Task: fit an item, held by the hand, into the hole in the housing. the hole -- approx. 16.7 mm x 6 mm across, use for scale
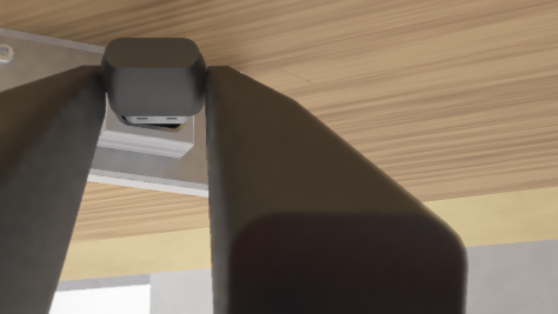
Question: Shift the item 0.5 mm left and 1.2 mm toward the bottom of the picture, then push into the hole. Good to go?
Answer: Not yet. That move goes the wrong way. Swing the item's tail end 21 degrees right, pivoting on its tip. Shift the item 0.5 mm left and 1.2 mm toward the top of the picture. Then slide it straight in.
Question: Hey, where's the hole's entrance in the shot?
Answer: (150, 114)
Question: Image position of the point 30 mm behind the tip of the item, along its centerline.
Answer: (152, 57)
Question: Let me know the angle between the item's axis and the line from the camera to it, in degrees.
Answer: 23 degrees
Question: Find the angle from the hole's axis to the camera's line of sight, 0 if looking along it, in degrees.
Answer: 29 degrees
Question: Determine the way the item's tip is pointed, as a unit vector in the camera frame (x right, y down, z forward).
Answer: [0.04, 0.52, 0.85]
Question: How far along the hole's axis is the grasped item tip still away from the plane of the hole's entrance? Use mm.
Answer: 3.9 mm
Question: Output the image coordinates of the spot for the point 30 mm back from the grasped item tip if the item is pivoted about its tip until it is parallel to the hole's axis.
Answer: (202, 61)
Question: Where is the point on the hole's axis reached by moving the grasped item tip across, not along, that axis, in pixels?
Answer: (155, 108)
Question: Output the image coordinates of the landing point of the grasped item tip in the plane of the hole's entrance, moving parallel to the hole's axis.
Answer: (152, 118)
